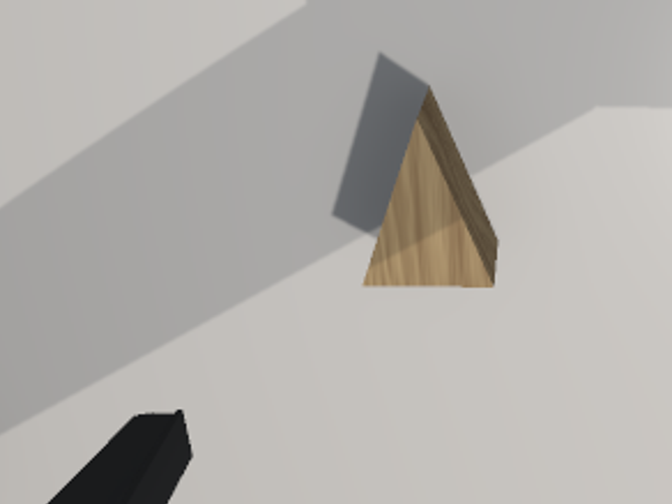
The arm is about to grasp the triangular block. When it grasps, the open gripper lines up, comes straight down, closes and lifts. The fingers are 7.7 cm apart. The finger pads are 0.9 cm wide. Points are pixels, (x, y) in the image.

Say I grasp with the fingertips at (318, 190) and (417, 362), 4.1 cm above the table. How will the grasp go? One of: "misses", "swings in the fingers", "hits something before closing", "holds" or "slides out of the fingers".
misses
